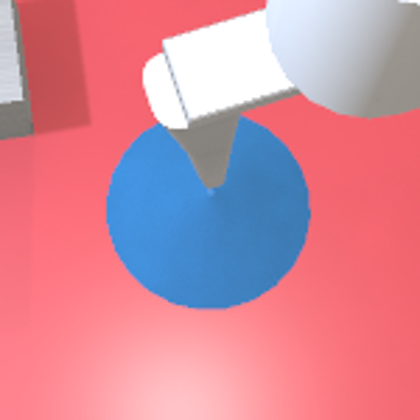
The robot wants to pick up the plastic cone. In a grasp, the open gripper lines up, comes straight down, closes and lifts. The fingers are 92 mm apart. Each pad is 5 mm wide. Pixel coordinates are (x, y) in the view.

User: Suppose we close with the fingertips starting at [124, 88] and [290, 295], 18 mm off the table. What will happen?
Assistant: It slips out of the fingers as they lift.
